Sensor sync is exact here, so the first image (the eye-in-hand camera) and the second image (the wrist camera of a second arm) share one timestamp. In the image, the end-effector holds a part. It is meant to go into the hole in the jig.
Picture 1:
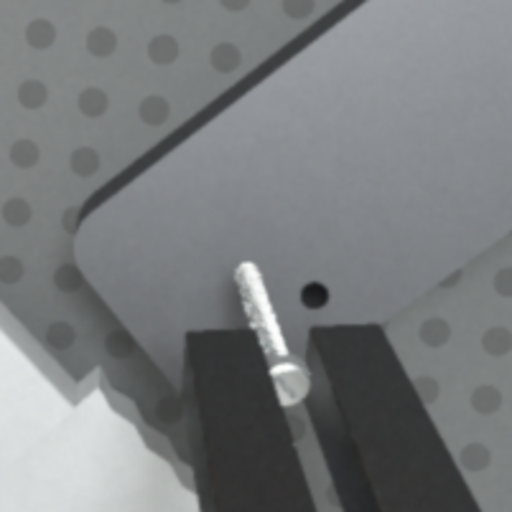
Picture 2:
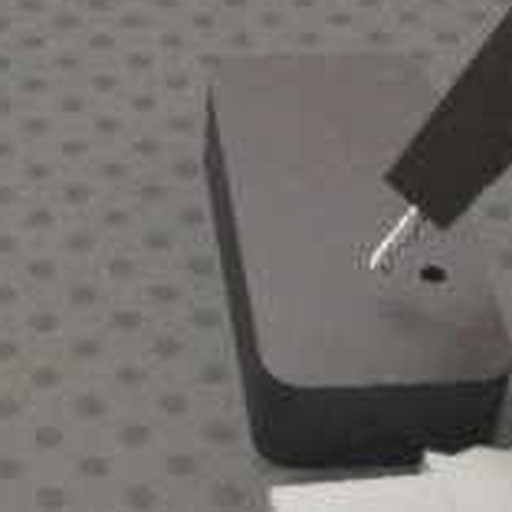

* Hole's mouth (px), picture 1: [314, 295]
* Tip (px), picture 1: [246, 272]
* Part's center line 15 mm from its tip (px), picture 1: [272, 349]
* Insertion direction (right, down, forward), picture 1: [0.12, -0.16, 0.98]
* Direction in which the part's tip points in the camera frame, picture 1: [-0.01, -0.52, 0.85]
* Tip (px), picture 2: [379, 266]
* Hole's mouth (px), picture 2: [432, 274]
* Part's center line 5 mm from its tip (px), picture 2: [399, 242]
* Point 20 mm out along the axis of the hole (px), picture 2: [456, 153]
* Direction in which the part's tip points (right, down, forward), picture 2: [-0.39, 0.51, 0.77]
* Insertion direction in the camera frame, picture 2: [-0.01, 0.65, 0.76]
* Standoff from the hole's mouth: 5 mm
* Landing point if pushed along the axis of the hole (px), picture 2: [374, 298]
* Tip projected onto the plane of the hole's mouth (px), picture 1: [242, 263]
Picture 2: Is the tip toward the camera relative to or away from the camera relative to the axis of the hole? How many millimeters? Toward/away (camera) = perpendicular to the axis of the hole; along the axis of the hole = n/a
Toward, 7 mm
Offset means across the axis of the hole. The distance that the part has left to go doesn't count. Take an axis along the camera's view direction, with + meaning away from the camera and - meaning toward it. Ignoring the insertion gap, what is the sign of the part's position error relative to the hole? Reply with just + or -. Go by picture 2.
-
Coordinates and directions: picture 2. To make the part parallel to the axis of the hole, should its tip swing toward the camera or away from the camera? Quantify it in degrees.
Toward, 2 degrees
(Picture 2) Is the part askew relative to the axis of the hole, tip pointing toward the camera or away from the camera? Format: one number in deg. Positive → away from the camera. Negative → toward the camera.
2
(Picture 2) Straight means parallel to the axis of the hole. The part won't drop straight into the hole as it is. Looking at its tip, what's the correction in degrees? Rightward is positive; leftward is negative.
+23°
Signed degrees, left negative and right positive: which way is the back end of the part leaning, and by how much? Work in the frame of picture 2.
+23°
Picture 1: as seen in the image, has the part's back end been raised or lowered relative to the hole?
it's been lowered.
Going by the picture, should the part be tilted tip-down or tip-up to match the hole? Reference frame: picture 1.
tip-down
